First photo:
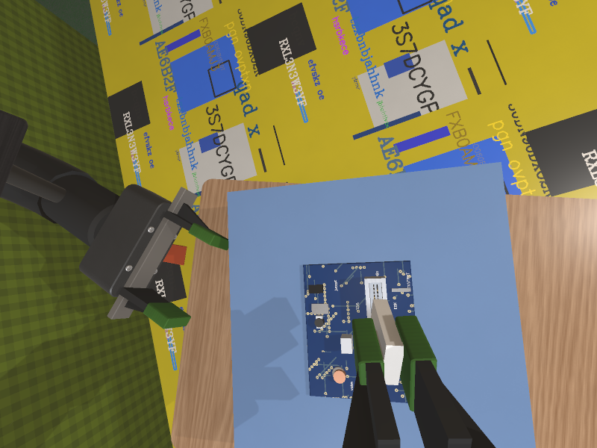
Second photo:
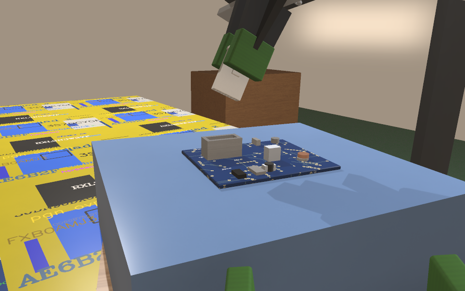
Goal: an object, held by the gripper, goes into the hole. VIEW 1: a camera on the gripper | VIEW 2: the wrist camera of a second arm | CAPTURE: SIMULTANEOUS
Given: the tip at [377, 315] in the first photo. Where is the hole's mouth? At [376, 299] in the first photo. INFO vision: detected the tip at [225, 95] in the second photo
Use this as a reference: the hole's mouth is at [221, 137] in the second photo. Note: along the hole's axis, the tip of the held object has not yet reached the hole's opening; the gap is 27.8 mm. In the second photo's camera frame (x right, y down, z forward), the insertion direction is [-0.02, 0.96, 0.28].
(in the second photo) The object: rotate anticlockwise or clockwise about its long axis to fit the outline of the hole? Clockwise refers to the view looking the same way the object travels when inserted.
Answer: anticlockwise
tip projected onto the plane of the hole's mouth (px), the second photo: [224, 136]
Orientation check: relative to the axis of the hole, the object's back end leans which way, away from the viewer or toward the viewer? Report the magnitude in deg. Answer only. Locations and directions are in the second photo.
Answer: 19° away
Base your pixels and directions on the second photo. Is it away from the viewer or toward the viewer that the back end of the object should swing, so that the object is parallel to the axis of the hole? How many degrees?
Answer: 19° toward
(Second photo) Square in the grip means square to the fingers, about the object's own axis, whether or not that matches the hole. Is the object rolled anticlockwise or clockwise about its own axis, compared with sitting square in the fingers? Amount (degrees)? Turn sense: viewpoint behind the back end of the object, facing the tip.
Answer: 7° clockwise
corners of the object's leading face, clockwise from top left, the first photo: [372, 298], [386, 299], [382, 330], [369, 330]
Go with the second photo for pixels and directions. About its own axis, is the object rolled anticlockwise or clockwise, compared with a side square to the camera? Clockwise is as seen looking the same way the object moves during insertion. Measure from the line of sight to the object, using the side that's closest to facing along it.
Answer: anticlockwise
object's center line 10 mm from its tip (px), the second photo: [231, 80]
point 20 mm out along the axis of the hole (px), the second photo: [222, 107]
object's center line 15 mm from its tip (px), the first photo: [384, 338]
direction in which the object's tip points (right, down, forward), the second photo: [-0.38, 0.92, -0.06]
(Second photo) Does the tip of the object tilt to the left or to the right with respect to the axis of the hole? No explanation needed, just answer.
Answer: left
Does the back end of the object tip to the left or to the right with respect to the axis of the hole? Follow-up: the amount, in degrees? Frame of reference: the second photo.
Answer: 21° right
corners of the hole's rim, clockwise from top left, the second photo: [205, 137], [232, 134], [237, 137], [209, 140]
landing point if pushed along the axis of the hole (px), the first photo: [376, 304]
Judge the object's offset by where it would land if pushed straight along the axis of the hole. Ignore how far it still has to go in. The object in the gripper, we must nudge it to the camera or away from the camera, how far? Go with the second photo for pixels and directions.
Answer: To the camera, 1.0 mm.
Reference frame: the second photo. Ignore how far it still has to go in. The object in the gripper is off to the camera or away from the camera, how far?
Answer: Away from the camera, 1.0 mm.
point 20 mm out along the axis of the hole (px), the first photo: [377, 306]
